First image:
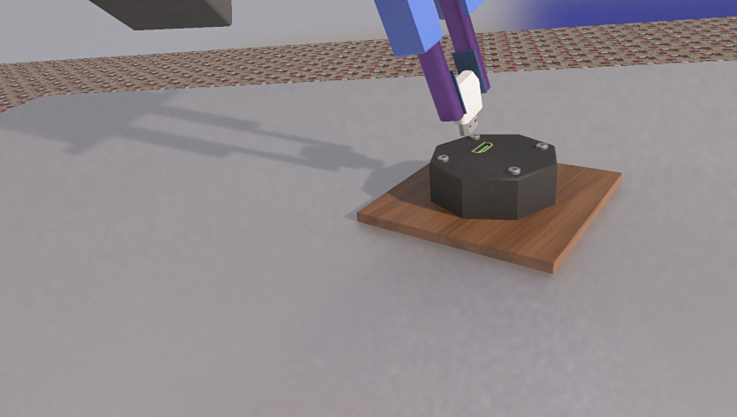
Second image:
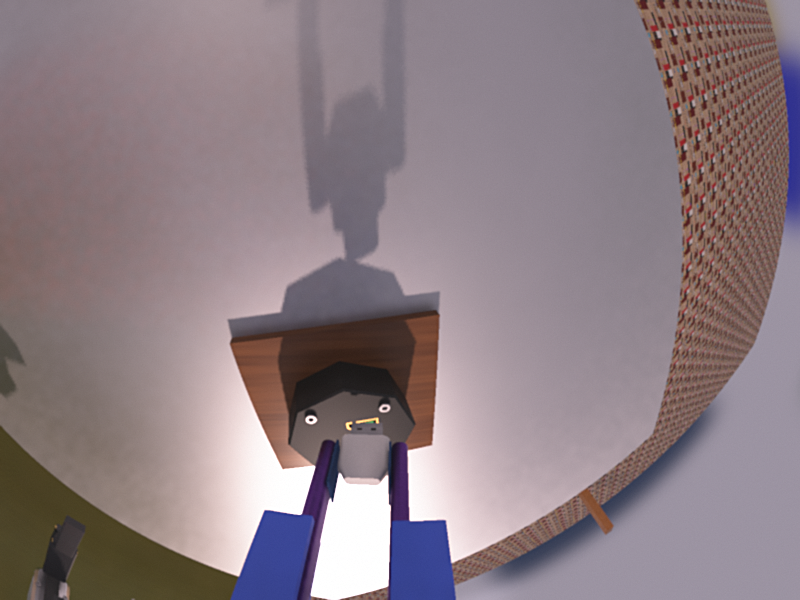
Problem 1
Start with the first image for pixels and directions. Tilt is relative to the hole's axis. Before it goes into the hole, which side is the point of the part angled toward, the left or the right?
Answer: It's angled toward the right.
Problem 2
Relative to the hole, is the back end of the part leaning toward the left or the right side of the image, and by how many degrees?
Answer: Toward the left side, 7 degrees
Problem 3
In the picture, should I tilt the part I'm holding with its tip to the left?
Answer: Yes
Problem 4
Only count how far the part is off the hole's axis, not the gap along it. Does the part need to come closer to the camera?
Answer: Yes.
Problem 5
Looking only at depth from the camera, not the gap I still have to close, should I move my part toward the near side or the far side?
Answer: Toward the near side.
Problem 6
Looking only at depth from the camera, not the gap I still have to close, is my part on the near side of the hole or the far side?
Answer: It's on the far side.
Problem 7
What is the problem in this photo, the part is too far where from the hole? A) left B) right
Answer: A
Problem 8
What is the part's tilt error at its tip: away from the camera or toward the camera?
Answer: The tip is off by 12° away from the camera.
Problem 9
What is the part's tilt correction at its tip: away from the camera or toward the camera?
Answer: The tip needs 12° toward the camera.
